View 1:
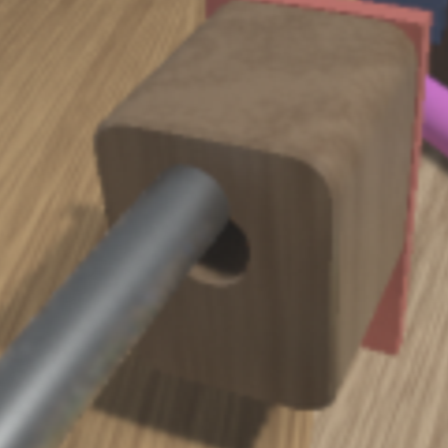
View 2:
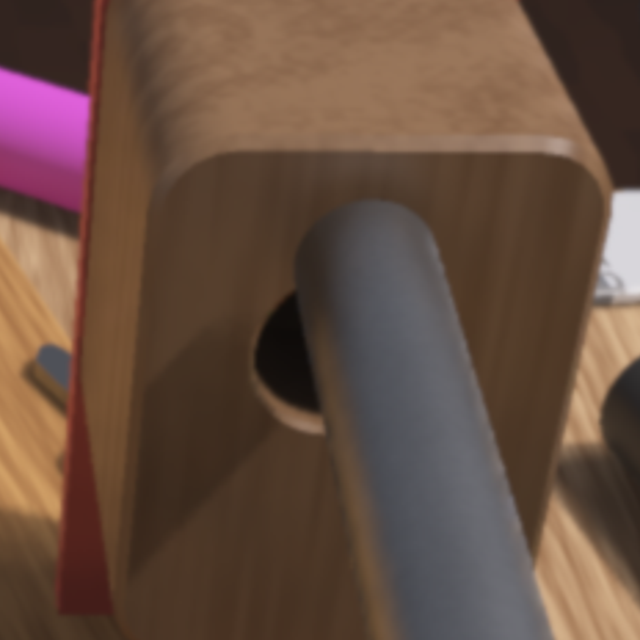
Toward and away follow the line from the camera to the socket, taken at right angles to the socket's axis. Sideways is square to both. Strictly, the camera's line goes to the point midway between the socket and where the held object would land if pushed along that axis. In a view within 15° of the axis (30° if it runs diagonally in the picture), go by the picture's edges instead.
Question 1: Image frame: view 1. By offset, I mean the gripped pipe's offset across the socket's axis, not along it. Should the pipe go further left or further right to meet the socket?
right
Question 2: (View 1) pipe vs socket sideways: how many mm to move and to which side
5.2 mm, right
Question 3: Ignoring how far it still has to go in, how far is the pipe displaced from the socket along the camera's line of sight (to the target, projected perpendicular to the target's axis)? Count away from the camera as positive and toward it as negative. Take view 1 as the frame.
-8.9 mm
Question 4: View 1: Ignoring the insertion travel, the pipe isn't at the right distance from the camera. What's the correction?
Move it farther from the camera.
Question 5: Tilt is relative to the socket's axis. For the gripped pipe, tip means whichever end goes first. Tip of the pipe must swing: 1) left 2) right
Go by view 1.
1
